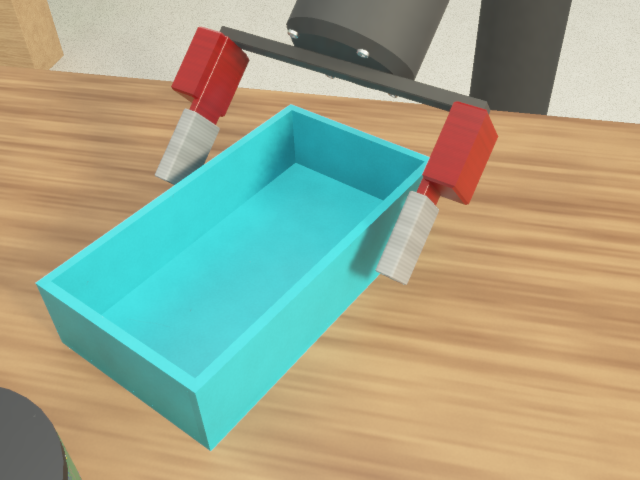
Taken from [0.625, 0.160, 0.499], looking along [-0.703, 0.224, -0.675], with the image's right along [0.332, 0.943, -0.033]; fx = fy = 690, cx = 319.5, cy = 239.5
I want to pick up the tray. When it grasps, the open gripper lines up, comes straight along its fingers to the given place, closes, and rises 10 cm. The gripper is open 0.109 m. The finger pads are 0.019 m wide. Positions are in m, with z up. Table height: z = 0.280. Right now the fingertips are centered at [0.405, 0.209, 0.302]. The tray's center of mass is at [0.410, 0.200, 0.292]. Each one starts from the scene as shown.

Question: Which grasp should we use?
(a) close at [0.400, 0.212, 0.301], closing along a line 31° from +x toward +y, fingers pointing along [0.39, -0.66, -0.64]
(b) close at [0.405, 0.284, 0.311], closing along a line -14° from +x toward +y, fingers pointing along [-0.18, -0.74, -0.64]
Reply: (a)

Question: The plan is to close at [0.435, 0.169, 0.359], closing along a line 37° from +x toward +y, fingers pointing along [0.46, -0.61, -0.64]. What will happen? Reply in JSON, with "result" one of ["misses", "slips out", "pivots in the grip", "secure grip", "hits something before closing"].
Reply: {"result": "misses"}

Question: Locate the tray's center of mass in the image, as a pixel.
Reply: [258, 256]

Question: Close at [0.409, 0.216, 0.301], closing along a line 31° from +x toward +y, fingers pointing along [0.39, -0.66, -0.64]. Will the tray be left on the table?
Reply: No.

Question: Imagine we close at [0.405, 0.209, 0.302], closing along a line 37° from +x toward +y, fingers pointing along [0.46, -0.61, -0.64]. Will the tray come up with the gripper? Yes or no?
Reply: Yes

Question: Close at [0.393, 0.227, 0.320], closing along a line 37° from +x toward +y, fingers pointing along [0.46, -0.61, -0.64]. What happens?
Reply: It's held firmly, and lifts cleanly.

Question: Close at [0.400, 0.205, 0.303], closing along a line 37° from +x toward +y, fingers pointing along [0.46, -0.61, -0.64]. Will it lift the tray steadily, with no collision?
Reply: Yes.

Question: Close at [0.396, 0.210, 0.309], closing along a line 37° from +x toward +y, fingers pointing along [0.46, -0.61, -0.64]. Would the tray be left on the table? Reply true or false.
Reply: false
